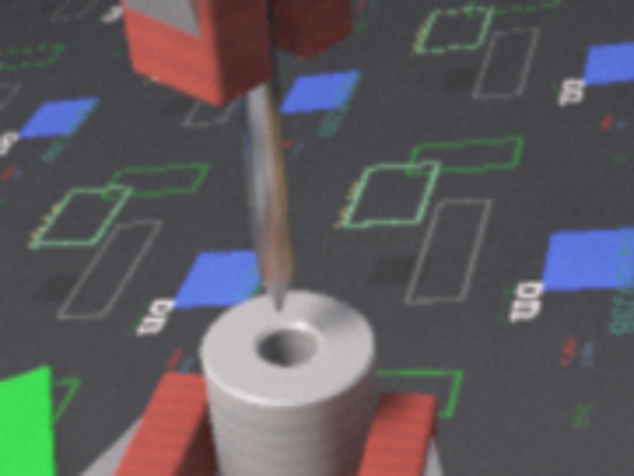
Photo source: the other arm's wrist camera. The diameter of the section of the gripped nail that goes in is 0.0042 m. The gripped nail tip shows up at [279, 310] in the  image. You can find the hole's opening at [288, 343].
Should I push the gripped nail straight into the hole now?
Yes. It's lined up and straight, so slide it straight in.
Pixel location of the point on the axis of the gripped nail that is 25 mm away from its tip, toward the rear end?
[261, 117]
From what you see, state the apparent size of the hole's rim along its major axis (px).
60 px
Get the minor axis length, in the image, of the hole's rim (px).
38 px
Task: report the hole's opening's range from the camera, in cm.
13.7 cm
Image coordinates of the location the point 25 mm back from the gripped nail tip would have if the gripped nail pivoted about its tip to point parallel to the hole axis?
[260, 118]
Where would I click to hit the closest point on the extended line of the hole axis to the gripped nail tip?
[286, 313]
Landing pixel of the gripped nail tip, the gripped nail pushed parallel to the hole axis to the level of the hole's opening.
[282, 340]
